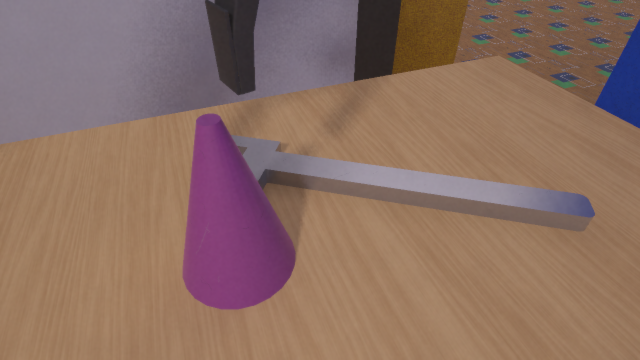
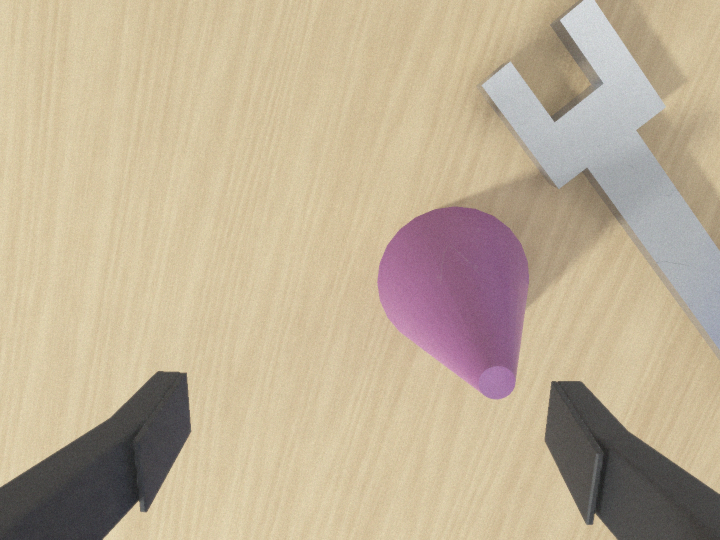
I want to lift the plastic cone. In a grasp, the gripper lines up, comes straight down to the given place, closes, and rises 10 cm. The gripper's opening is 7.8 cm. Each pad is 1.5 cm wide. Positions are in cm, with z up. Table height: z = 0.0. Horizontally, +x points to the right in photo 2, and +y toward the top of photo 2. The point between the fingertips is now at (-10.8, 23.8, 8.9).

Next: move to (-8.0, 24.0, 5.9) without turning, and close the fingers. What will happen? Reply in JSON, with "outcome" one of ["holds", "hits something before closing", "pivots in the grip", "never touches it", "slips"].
{"outcome": "holds"}

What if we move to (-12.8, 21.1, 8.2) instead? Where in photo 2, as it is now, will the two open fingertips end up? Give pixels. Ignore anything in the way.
(128, 486) and (447, 495)
